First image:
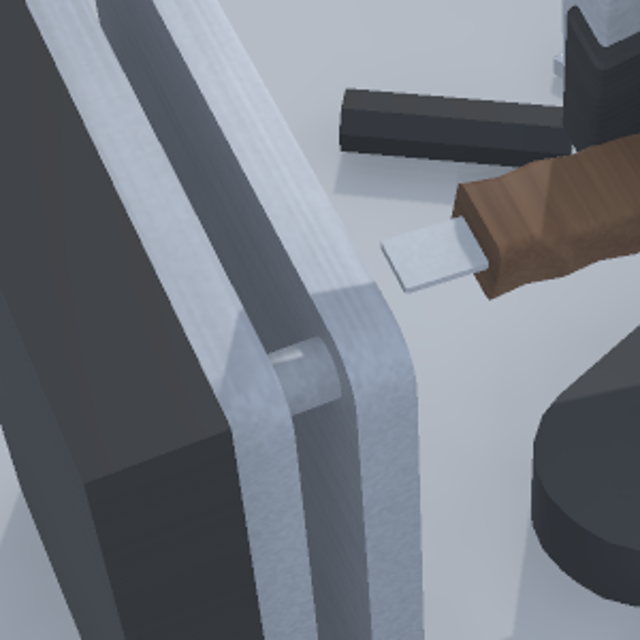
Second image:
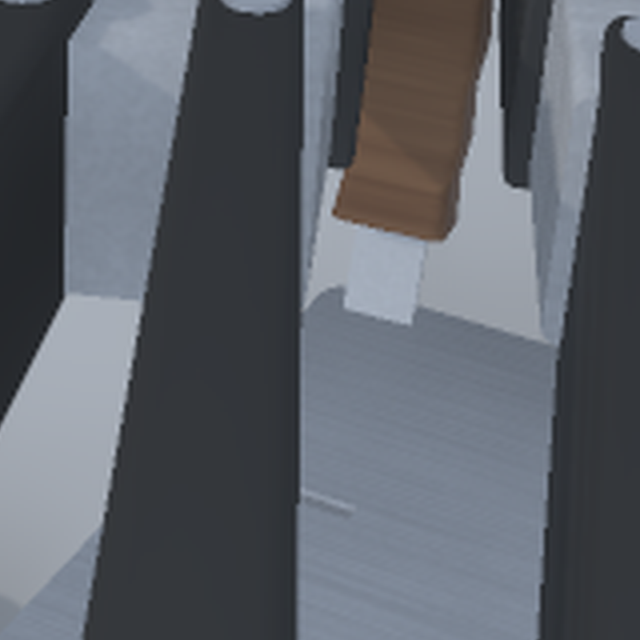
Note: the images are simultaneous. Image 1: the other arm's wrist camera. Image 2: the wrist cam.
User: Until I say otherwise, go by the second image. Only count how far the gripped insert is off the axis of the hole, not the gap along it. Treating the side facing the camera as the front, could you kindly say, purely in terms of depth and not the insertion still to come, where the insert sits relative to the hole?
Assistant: Behind it

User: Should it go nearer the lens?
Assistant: Yes

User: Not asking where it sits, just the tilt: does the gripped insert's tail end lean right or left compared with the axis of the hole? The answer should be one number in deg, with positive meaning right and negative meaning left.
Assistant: 1

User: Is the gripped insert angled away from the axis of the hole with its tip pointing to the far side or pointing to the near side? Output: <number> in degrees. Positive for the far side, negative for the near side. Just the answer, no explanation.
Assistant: -5

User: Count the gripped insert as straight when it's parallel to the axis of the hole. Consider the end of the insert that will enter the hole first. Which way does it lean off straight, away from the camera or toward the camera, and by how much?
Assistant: Toward the camera, 5°

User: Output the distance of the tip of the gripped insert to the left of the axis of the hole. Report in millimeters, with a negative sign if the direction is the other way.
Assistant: -3.1

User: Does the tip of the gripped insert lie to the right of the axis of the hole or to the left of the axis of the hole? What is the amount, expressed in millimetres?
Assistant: 3.1 mm right
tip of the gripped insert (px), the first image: (392, 267)
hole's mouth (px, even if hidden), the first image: (226, 285)
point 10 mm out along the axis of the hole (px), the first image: (314, 253)
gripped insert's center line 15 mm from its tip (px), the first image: (517, 229)
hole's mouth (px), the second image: (315, 500)
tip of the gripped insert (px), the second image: (377, 315)
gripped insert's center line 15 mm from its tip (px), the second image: (404, 164)
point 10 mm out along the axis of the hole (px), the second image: (330, 406)
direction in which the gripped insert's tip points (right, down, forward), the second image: [-0.17, 0.98, 0.12]
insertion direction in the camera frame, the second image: [-0.15, 0.97, 0.21]
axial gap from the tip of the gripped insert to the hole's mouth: 18.1 mm
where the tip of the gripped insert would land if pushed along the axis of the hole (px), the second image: (350, 483)
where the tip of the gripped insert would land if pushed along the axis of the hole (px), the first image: (237, 324)

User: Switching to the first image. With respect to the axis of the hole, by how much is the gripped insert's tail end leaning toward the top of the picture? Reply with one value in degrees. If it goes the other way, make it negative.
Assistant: -3
